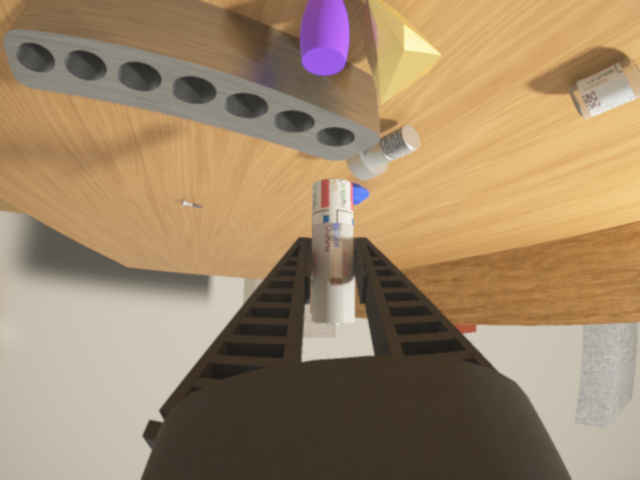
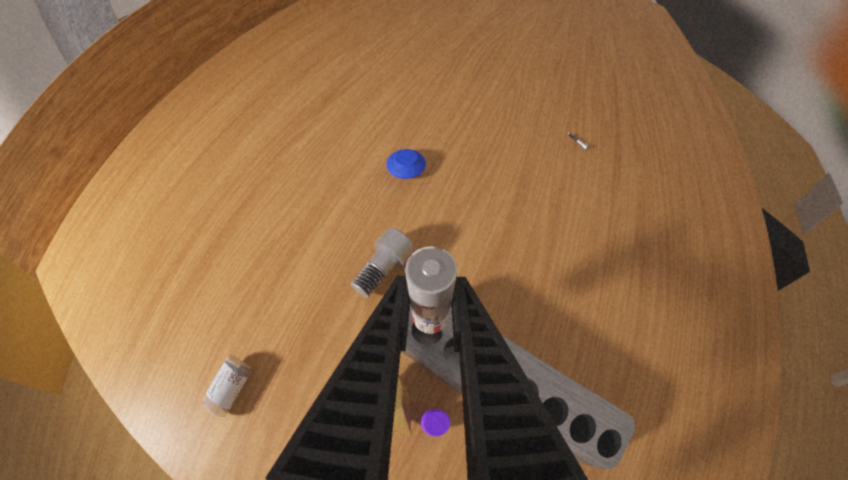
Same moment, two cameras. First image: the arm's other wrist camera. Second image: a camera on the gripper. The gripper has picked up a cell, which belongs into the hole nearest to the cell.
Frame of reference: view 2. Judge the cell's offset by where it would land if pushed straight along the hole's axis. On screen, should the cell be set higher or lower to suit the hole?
lower
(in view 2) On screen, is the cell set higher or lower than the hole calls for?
higher
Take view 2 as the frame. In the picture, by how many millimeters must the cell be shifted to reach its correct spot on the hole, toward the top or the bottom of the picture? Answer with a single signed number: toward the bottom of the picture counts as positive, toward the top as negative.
+1.3 mm
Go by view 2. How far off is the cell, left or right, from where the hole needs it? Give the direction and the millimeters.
1.2 mm right
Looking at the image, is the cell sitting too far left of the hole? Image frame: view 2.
No
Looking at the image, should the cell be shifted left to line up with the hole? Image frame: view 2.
Yes
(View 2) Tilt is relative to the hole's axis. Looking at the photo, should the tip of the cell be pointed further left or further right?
It should be pointed further left.
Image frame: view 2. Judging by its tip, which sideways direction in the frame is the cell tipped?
Right
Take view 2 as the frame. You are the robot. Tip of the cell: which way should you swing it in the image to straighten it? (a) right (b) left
b
